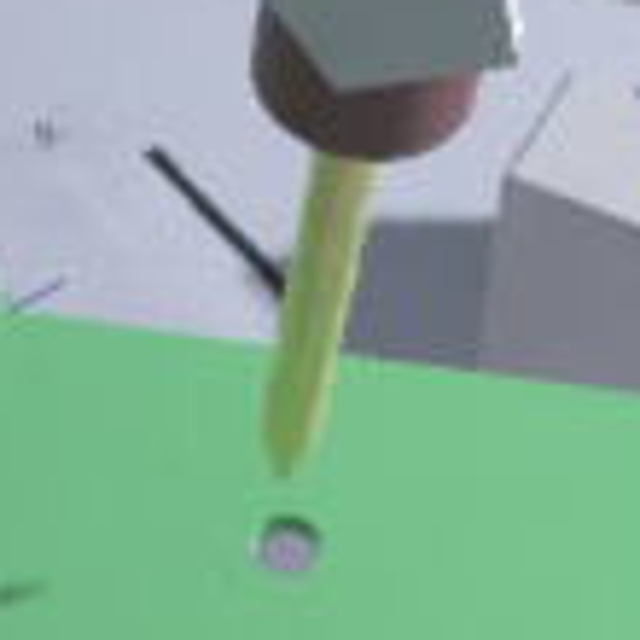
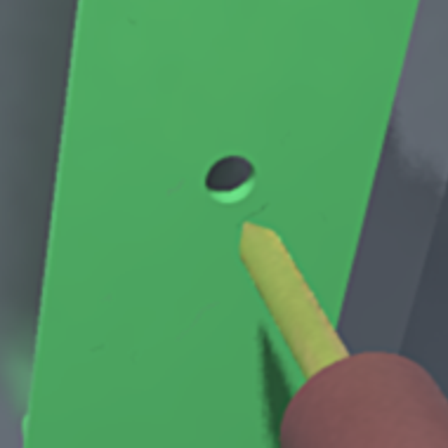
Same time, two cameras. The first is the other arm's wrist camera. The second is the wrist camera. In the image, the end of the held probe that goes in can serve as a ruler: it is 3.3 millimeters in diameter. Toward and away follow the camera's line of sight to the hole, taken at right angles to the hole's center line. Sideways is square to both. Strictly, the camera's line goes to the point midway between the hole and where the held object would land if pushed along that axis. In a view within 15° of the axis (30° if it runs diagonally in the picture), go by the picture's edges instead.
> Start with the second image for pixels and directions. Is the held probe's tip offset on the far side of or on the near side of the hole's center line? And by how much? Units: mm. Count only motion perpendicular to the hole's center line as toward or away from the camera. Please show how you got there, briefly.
The second image: tip at [246, 225], hole at [230, 179]
The first image: tip at [279, 477], hole at [286, 545]
Let g be the gap along the axis, d the offset away from the second image's camera, and s the offset to the right in the second image
s ≈ -0.2 mm
In the second image it looks 3.9 mm out along the axis: 0.48 g + 0.88 d = 3.9
In the first image it looks 3.8 mm out along the axis: 0.53 g - 0.32 d - 0.78 s = 3.8
Solving: g = 7.2 mm, d = 0.5 mm
So: far side, 0.5 mm
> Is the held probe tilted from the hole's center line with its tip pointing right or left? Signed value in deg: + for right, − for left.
-3
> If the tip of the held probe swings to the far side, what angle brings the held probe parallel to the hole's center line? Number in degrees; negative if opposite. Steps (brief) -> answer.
If it were straight, the held probe would be seen about 30° from end-on
It's seen about 25° from end-on
Its rear end leans 30 - 25 = 5° to the near side, so its tip points to the far side
So: -5
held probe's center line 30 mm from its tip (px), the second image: [341, 391]
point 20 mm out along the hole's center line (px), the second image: [278, 298]
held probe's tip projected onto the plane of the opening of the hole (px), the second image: [230, 185]
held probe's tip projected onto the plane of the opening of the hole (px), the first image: [277, 545]
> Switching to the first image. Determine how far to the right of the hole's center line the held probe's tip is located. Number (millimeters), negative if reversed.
-0.5
